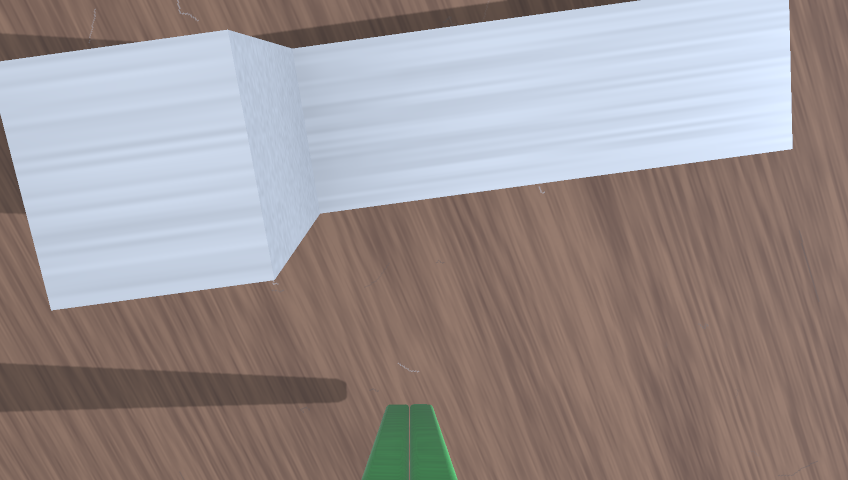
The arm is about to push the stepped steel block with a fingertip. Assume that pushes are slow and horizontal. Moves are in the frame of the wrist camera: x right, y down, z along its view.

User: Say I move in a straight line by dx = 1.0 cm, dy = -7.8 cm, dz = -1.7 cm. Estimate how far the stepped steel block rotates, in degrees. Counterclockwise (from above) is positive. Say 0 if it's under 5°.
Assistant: 37

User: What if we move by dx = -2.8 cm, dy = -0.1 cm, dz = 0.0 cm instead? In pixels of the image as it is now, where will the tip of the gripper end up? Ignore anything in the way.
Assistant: [281, 412]

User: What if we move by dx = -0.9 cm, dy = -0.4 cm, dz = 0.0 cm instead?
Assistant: [366, 394]
